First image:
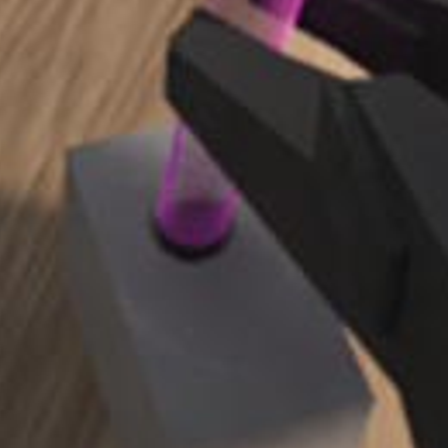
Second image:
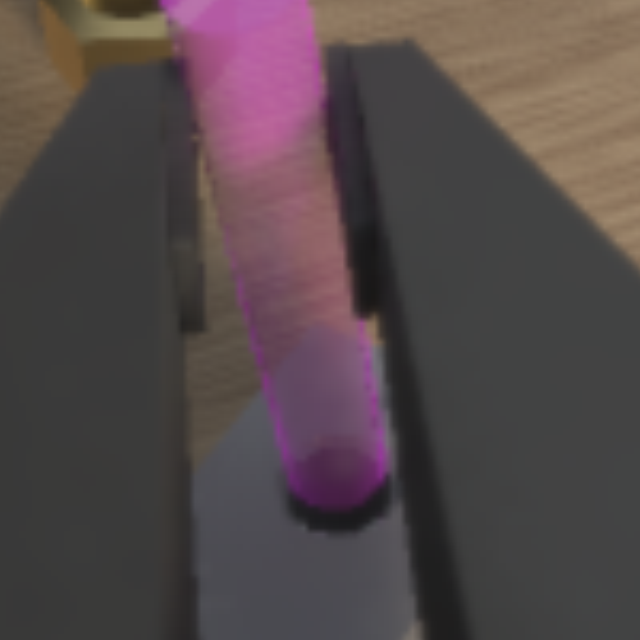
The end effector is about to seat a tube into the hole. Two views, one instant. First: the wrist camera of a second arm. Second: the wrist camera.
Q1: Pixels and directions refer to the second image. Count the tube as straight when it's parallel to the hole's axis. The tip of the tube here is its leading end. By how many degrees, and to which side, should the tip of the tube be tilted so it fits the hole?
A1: 5° to the left
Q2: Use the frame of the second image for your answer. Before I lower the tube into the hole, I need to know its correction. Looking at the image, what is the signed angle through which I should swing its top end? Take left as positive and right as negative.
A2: -5°
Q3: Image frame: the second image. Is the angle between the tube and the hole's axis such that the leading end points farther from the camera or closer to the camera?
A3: farther
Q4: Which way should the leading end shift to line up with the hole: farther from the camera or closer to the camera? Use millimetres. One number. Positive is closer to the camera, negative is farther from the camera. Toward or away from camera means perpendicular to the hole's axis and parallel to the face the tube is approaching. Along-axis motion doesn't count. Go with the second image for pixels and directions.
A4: 0.1
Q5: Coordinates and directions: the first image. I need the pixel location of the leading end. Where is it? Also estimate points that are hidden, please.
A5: (192, 215)
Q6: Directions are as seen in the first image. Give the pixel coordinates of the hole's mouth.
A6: (191, 225)
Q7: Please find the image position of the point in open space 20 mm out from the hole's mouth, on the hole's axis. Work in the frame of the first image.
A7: (199, 152)
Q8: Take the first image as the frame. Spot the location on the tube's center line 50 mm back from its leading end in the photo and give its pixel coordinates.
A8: (236, 54)
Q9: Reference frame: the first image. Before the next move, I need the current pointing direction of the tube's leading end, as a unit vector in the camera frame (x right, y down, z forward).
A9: [-0.02, 0.41, 0.91]
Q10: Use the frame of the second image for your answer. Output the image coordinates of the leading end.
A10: (337, 468)
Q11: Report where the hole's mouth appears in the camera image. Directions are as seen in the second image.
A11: (338, 483)
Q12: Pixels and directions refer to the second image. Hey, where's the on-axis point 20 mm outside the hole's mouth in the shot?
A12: (331, 367)
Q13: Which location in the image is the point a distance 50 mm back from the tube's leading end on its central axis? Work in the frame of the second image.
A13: (276, 189)
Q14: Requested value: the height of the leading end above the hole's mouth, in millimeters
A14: 2.7 mm
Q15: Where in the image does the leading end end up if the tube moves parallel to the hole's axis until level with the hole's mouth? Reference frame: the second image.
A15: (338, 483)
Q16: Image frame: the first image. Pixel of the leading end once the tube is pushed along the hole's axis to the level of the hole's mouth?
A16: (191, 225)
